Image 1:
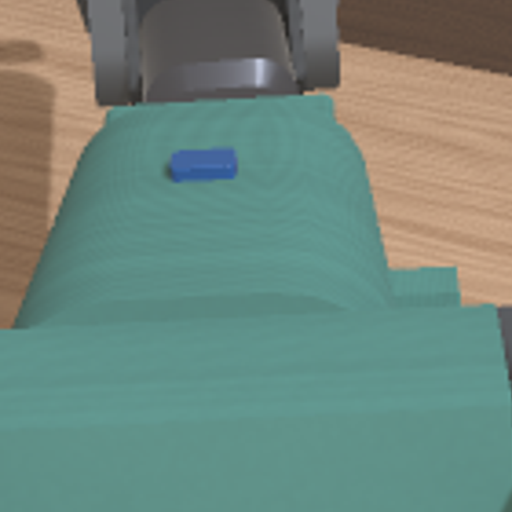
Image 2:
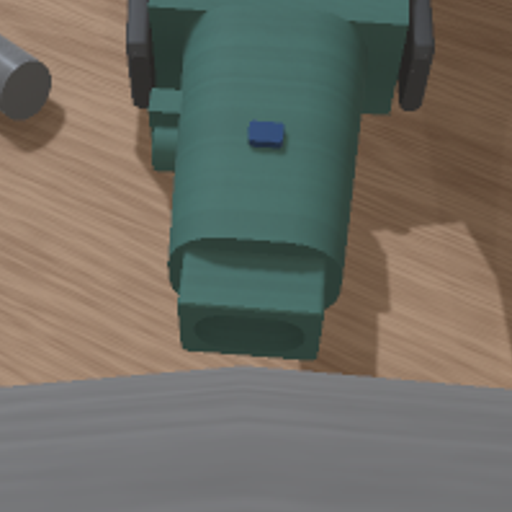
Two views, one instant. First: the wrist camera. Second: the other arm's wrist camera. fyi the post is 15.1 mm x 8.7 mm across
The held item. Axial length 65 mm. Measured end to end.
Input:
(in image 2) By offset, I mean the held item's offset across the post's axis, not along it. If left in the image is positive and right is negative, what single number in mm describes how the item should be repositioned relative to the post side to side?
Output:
+0.8 mm
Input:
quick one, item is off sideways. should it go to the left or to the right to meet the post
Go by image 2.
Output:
to the left
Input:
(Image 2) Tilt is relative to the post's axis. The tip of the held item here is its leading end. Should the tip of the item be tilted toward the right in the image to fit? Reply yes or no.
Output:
yes
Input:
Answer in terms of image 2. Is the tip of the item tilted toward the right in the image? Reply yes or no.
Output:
no
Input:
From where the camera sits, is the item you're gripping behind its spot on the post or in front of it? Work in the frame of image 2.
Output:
In front
